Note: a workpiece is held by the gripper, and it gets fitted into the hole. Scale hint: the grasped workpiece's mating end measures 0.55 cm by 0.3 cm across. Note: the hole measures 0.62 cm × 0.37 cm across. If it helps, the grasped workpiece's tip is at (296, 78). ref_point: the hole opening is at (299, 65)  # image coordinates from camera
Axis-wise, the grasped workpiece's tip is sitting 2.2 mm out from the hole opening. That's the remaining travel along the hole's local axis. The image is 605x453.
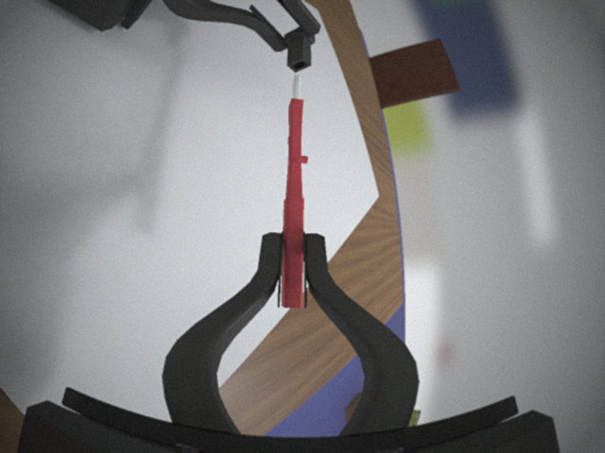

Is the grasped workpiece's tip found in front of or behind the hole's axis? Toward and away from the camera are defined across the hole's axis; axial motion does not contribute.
behind
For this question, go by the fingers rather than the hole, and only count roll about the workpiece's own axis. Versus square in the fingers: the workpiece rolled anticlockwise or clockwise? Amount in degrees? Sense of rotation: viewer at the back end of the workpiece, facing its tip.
Hard to tell from this view: somewhere between 30 degrees clockwise and 0 degrees. A closer look or another angle would help.
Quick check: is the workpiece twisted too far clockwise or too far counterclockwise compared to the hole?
counterclockwise
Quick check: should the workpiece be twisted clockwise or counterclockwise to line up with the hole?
clockwise
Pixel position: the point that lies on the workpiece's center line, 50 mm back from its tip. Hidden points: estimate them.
(294, 173)
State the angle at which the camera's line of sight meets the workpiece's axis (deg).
48 degrees
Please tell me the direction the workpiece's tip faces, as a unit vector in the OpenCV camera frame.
[0.02, -0.99, 0.16]
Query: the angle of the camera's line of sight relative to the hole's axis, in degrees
45 degrees
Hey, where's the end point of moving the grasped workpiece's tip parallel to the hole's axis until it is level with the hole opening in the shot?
(296, 75)
